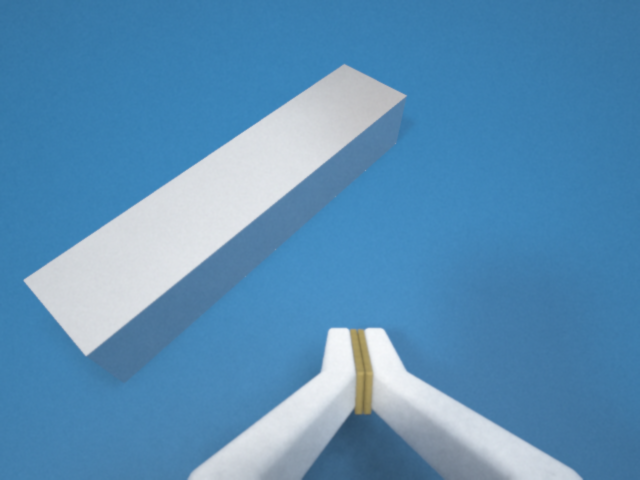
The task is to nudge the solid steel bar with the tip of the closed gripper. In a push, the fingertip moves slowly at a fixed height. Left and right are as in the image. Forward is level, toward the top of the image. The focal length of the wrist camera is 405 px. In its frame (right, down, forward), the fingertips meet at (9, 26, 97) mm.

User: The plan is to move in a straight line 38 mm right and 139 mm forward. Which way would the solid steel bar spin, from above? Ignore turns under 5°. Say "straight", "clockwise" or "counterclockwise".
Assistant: straight
